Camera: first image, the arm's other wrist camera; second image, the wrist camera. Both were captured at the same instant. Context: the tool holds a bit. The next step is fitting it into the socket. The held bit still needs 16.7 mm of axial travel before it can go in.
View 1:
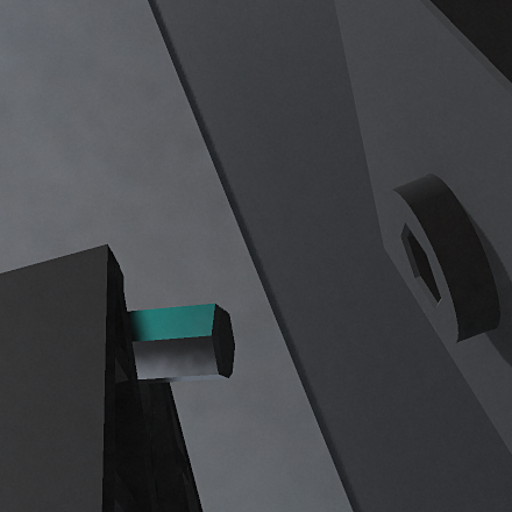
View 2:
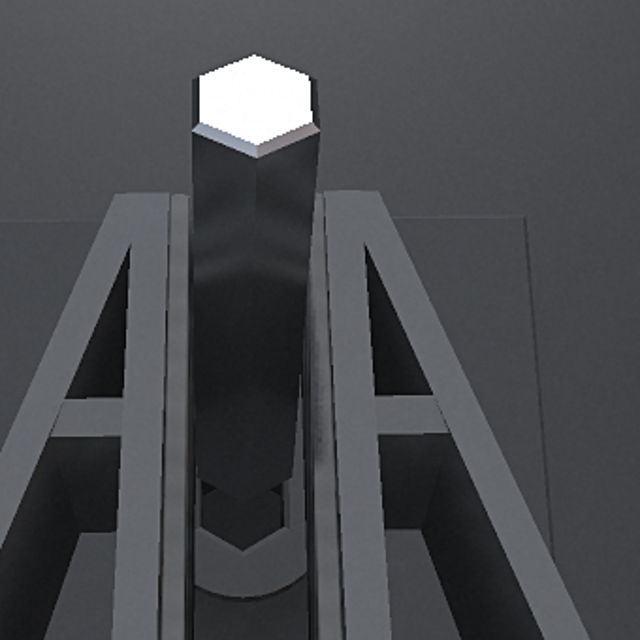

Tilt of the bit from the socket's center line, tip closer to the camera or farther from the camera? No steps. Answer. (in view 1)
closer

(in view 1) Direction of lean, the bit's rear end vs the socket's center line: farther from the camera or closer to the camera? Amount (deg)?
farther, 13.3 degrees

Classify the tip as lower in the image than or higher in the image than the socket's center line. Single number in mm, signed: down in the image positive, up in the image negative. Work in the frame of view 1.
0.0

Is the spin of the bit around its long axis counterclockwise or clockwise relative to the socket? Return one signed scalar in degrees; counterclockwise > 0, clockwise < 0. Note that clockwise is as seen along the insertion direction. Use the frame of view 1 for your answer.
0.0

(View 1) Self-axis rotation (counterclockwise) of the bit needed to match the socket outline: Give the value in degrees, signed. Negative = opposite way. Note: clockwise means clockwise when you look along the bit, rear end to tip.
0.0

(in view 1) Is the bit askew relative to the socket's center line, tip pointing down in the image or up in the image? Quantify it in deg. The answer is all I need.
down, 16.1 degrees

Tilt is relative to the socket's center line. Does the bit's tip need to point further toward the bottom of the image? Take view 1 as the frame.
No

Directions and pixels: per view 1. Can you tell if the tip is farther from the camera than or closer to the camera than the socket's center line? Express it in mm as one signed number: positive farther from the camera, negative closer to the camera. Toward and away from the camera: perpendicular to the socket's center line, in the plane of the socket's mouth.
0.0

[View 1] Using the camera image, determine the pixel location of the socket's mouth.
(420, 266)

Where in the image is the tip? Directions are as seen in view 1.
(226, 340)

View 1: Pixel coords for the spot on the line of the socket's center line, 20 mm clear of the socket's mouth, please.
(189, 355)

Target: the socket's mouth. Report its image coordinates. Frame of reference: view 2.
(242, 501)

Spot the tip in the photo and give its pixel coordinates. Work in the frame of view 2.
(243, 457)

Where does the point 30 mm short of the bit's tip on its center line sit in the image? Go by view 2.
(255, 109)

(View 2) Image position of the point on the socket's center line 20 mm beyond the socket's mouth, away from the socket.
(244, 446)

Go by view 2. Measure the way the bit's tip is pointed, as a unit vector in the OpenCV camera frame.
[-0.01, 0.66, 0.75]

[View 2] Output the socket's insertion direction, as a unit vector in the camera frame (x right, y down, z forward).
[0.00, 0.35, 0.94]

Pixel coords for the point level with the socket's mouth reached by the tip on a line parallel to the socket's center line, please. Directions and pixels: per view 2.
(242, 501)

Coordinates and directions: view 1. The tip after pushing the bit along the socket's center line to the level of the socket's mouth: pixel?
(420, 266)

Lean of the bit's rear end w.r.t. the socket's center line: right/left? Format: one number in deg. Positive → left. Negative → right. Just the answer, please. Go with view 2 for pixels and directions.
-0.7
